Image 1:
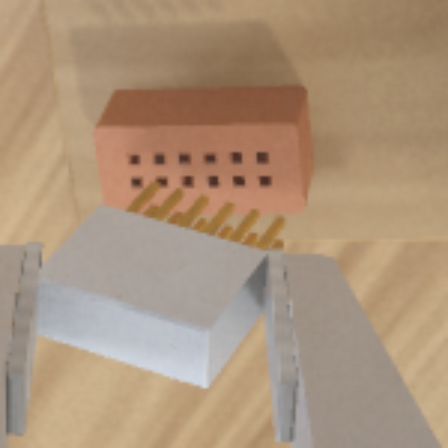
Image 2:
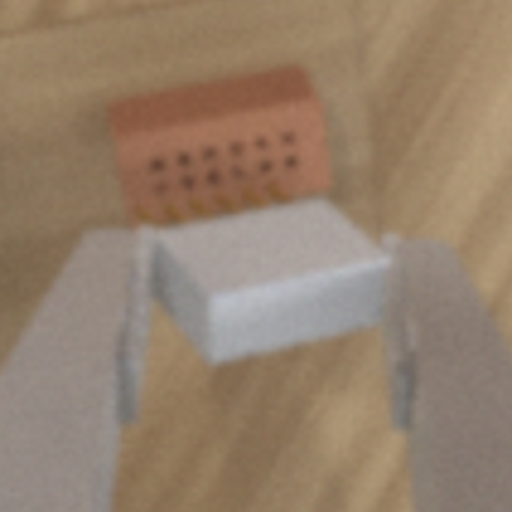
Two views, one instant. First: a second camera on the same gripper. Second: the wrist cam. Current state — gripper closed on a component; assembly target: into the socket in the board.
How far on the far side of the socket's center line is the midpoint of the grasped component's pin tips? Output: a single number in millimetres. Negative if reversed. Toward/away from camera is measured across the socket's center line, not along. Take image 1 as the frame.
-1
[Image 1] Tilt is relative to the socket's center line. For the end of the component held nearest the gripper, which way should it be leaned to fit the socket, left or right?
right
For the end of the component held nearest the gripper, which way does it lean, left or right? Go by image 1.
left
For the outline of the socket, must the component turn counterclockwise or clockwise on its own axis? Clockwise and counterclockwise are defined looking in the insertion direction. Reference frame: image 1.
counterclockwise
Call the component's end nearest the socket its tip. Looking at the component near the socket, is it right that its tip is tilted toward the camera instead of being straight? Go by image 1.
Yes
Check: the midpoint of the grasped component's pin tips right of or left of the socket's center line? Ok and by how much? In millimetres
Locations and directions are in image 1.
right, 3 mm
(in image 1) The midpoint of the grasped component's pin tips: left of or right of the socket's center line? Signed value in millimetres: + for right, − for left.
3
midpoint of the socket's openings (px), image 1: [198, 170]
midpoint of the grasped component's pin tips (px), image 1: [217, 214]
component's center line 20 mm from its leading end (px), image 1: [117, 333]
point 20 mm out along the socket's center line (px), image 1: [158, 282]
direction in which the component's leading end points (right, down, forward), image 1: [0.41, -0.42, 0.81]
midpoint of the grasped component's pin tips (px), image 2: [205, 210]
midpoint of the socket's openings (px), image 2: [225, 163]
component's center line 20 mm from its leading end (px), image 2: [302, 312]
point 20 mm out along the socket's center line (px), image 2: [262, 270]
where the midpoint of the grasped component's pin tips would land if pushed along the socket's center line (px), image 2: [192, 169]
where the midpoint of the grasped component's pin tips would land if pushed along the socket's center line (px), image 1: [231, 171]
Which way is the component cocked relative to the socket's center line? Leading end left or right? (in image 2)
left
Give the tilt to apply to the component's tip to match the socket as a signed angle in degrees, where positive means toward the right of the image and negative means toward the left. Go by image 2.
+15°
